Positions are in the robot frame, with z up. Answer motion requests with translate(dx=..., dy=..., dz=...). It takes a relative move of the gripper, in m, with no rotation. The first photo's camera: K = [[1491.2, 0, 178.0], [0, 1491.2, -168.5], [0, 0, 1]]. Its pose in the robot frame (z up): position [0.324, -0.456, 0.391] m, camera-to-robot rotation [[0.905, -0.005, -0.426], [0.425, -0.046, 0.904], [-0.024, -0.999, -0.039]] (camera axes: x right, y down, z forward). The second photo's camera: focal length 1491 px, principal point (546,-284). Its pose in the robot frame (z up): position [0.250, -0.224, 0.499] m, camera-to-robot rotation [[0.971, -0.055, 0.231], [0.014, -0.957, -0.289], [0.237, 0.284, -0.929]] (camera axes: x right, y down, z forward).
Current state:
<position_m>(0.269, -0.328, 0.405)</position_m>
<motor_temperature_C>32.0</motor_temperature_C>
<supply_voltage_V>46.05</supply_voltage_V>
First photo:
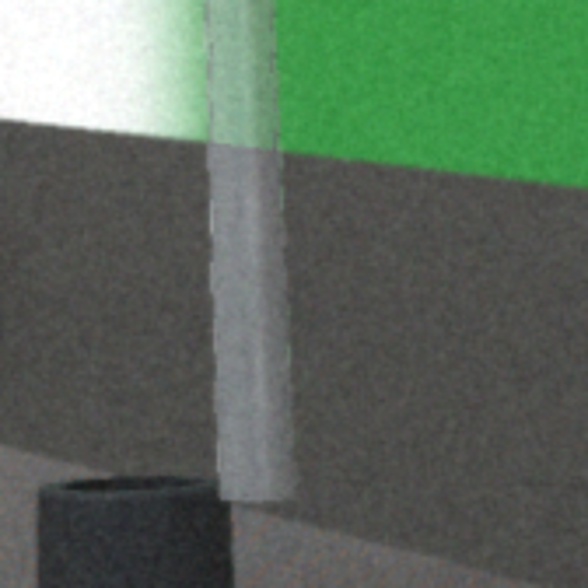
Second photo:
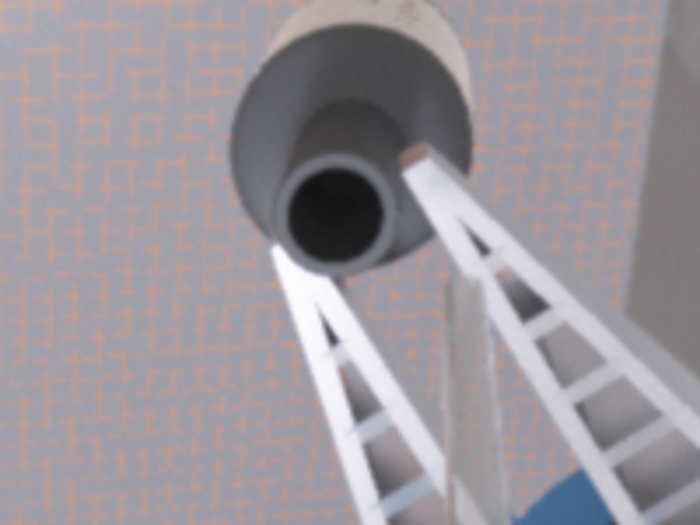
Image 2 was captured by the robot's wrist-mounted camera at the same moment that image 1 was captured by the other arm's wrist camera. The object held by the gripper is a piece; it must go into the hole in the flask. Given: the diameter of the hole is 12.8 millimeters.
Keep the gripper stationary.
translate(dx=0.000, dy=0.000, dz=0.000)
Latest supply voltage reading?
46.05 V
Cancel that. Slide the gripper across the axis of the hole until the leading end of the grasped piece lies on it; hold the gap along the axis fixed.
translate(dx=-0.016, dy=0.010, dz=-0.006)
